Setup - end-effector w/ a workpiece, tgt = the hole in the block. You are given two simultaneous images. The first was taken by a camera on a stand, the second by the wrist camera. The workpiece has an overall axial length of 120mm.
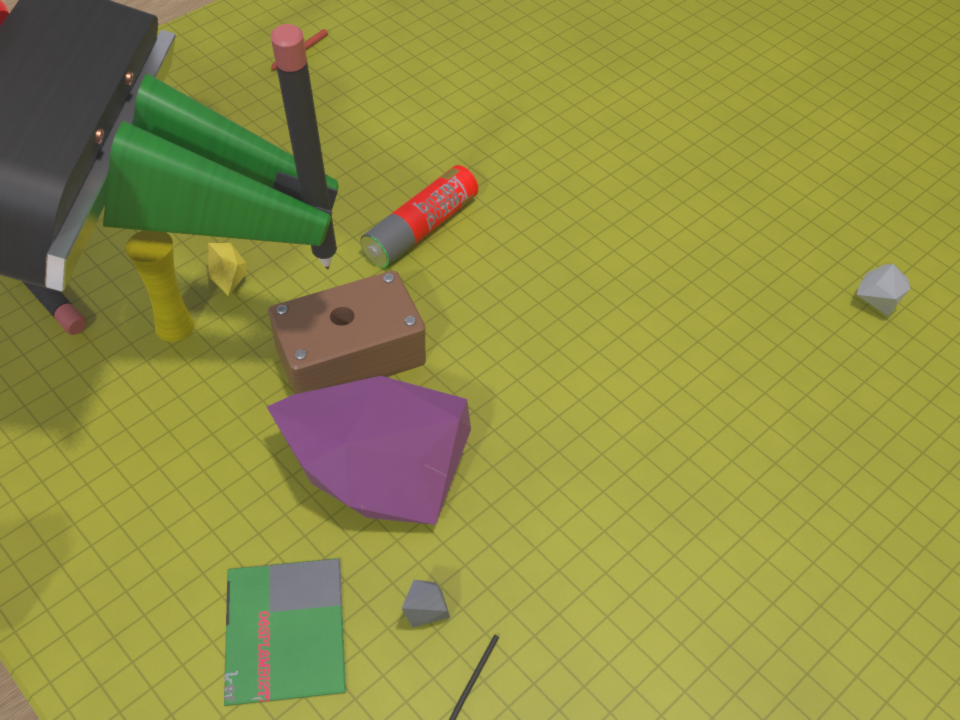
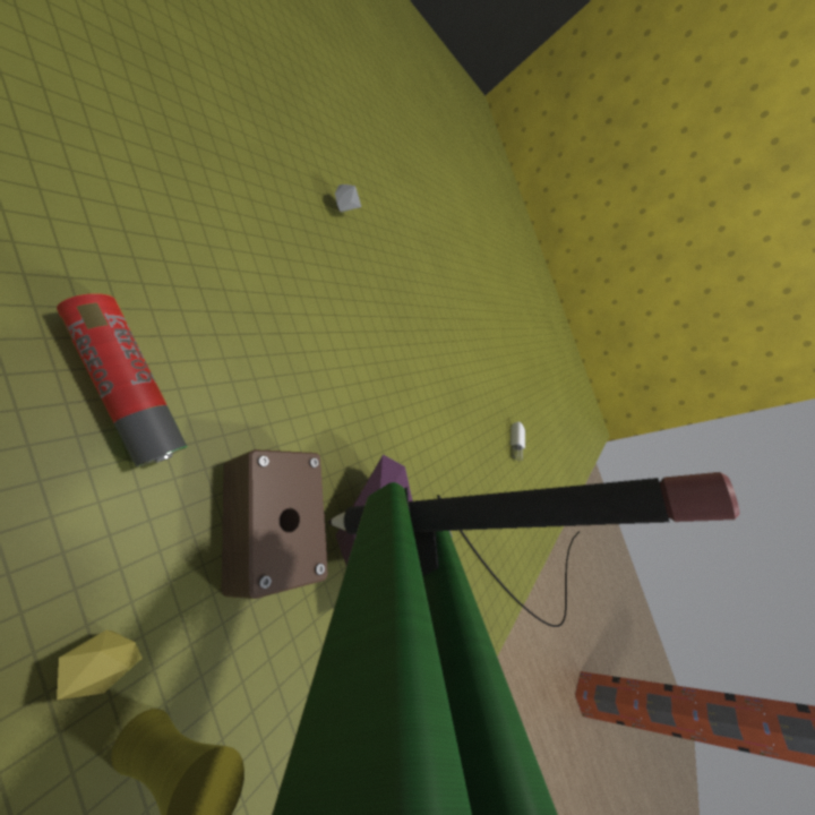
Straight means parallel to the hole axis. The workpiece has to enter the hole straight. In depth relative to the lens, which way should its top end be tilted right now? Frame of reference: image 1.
Away from the lens
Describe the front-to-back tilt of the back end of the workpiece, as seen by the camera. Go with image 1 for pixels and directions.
Leaning toward the camera
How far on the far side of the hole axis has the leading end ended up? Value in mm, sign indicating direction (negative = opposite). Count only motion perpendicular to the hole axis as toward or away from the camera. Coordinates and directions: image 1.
1
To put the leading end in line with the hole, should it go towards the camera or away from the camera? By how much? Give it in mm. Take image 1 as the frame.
Towards, 1 mm
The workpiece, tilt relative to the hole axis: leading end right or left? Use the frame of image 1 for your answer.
Right
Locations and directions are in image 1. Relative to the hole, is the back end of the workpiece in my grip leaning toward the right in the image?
No
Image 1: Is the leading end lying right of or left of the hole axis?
Left
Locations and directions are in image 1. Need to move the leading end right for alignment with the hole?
Yes
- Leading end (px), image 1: (327, 268)
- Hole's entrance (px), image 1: (342, 316)
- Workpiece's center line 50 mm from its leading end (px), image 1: (313, 186)
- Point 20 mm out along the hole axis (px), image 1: (338, 284)
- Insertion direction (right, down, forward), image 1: [-0.03, 0.61, 0.79]
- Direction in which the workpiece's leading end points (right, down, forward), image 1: [-0.02, 0.52, 0.85]
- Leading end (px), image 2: (328, 522)
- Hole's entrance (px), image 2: (289, 520)
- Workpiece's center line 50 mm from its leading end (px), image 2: (440, 514)
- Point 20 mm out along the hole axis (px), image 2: (317, 515)
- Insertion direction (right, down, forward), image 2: [-0.75, 0.28, 0.60]
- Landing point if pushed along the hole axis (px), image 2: (286, 528)
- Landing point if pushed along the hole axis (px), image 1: (333, 315)
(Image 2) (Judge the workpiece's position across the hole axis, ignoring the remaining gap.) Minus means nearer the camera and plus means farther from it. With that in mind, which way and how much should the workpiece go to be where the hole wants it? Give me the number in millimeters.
+2 mm
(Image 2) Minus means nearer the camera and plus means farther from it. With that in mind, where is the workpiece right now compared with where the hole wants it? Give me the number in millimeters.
-2 mm
